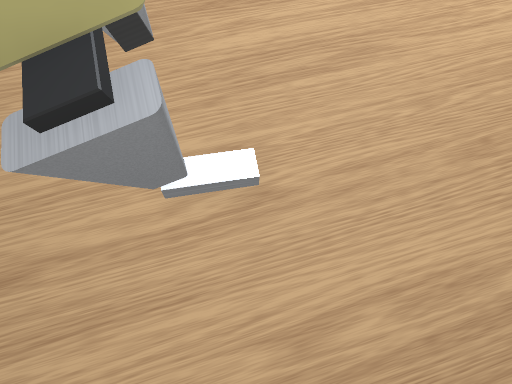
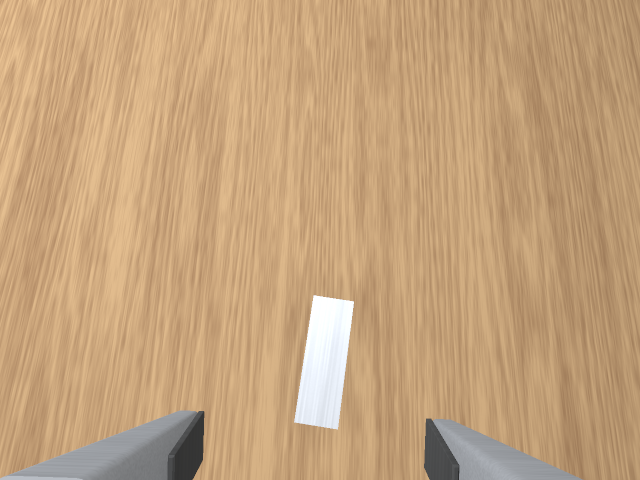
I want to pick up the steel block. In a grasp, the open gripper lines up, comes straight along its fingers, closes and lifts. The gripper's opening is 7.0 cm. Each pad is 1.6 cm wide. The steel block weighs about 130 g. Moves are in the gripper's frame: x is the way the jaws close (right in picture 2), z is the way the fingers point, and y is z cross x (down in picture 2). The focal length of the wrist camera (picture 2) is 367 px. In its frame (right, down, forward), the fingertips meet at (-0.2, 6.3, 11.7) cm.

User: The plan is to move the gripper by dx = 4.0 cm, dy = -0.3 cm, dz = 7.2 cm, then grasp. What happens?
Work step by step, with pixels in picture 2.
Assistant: Open fingertips: (326, 355) and (462, 360)
Their height above the table: 0.9 cm
Way in: a finger hits the steel block at (325, 373).
Answer: A finger hits the steel block on the way in.
